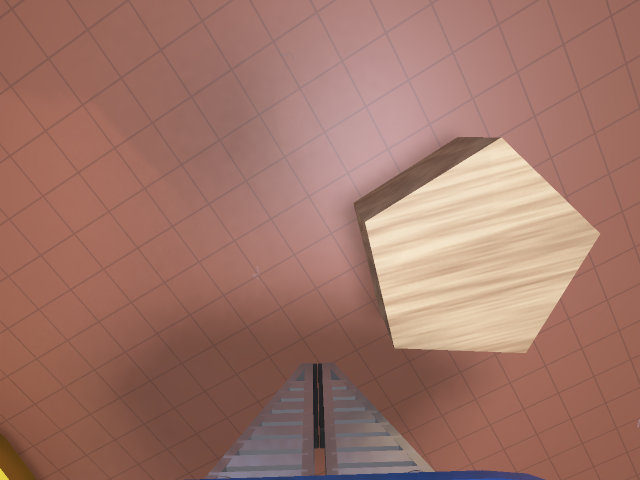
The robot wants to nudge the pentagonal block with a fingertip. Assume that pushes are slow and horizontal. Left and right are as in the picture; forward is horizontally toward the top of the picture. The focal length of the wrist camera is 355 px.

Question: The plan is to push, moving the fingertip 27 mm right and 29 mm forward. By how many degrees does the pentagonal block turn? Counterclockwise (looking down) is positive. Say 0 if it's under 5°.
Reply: 0
